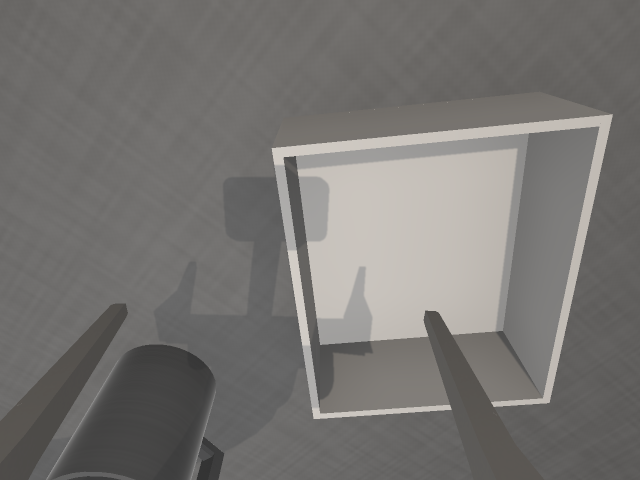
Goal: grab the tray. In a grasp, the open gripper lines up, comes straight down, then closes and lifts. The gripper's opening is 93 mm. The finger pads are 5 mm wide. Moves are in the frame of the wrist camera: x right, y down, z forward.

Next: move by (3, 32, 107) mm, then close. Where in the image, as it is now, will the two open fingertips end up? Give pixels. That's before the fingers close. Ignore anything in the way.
(219, 332) and (382, 336)

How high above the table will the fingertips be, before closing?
31 mm

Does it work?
Yes

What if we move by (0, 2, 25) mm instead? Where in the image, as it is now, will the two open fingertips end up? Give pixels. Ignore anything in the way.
(157, 303) and (407, 309)

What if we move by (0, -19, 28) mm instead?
(160, 244) and (406, 251)

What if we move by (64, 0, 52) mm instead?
(328, 288) and (539, 293)

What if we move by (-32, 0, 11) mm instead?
(47, 303) and (323, 309)
